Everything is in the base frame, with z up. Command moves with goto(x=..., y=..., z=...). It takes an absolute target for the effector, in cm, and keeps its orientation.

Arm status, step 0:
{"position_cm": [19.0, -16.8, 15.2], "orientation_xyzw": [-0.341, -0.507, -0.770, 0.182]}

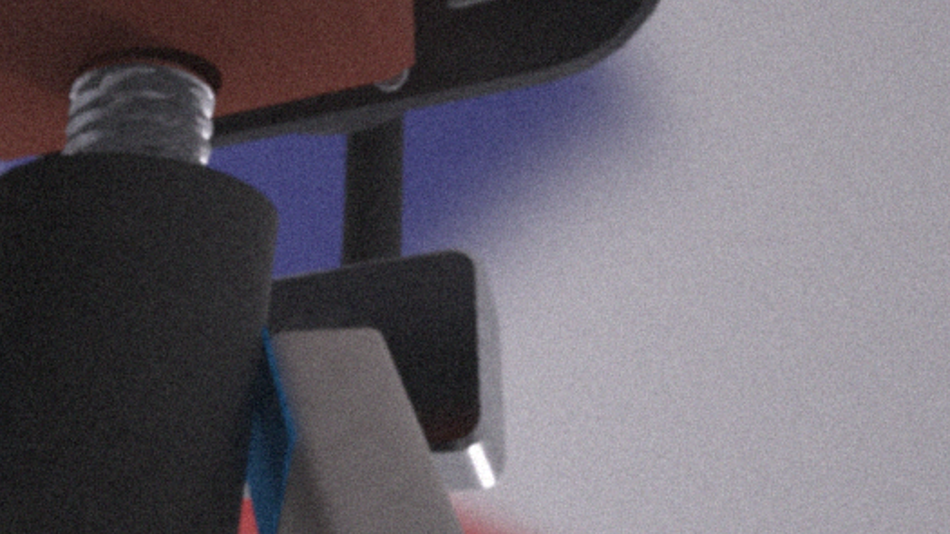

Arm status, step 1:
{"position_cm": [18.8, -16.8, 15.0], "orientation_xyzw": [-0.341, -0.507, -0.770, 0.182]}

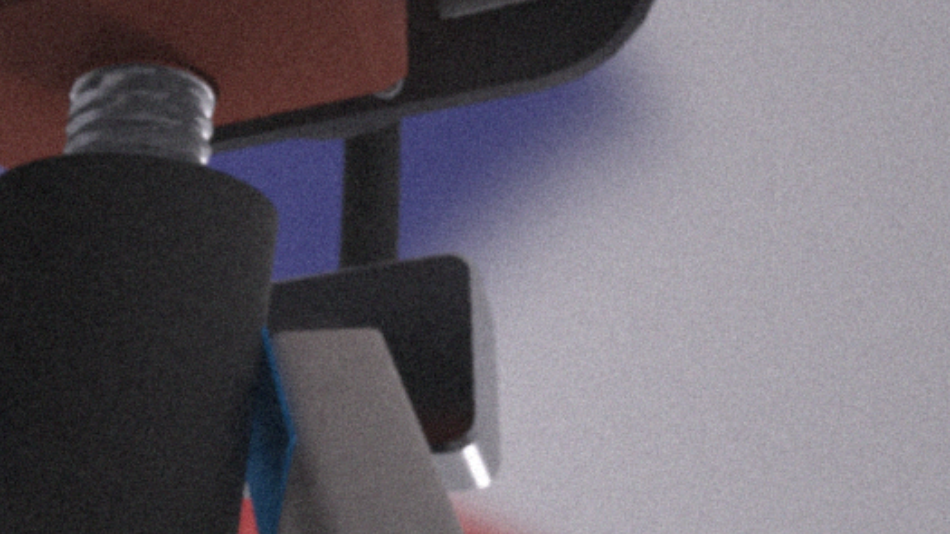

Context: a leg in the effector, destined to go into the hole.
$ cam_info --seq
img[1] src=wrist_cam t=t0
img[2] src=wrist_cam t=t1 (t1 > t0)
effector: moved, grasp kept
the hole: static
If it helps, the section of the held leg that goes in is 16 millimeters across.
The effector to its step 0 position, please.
goto(x=19.0, y=-16.8, z=15.2)

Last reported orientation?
[-0.341, -0.507, -0.770, 0.182]
